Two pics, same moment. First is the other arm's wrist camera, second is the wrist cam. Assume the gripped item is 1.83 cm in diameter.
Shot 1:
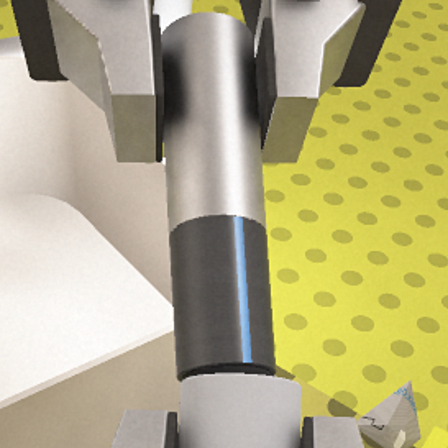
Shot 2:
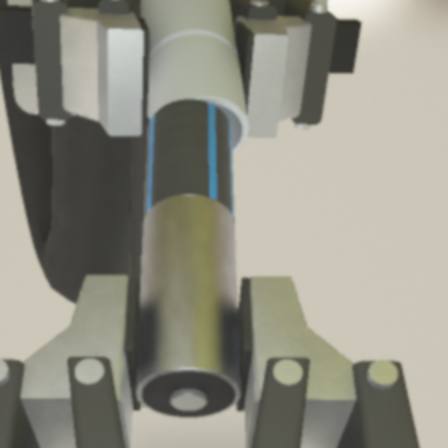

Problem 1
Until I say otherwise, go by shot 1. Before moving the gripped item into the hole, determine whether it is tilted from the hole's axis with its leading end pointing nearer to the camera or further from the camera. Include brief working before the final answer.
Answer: Leading end at (226, 377)
50 mm back along its center line: (210, 118)
If it were straight, that would be at (236, 109)
The difference has a component of 9.0 px further from the camera
At about 2.75 px/mm, that's 9.0 / 2.75 = 3.3 mm
Its back end leans asin(3.3 / 50) = 4° that way, so its leading end points nearer to the camera
Answer: nearer
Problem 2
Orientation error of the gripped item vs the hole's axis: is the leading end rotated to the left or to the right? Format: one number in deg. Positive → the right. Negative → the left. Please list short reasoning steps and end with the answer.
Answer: Leading end at (226, 377)
50 mm back along its center line: (210, 118)
If it were straight, that would be at (236, 109)
The difference has a component of 25.3 px to the left
At about 5.35 px/mm, that's 25.3 / 5.35 = 4.7 mm
Its back end leans asin(4.7 / 50) = 5° that way, so its leading end points to the right
Answer: +5
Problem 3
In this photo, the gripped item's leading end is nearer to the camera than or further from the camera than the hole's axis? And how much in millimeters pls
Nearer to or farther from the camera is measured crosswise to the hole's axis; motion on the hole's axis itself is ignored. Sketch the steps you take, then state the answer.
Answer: Shot 1: leading end at (226, 377), hole at (241, 384)
Shot 2: leading end at (189, 131), hole at (199, 134)
Let g be the gap along the axis, d the offset away from shot 1's camera, and s the offset to the right in shot 1
s ≈ -2.7 mm
In shot 1 it looks 1.1 mm out along the axis: 0.99 g - 0.17 d = 1.1
In shot 2 it looks -1.0 mm out along the axis: 0.73 g - 0.67 d + 0.13 s = -1.0
Solving: g = 1.6 mm, d = 2.7 mm
Answer: further, 2.7 mm
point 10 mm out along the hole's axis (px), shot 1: (243, 329)
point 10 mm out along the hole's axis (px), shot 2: (204, 170)
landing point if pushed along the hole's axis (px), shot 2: (188, 126)
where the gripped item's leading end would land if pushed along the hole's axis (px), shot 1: (226, 386)
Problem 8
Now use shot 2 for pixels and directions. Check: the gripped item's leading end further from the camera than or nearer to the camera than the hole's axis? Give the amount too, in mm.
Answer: nearer, 3.1 mm
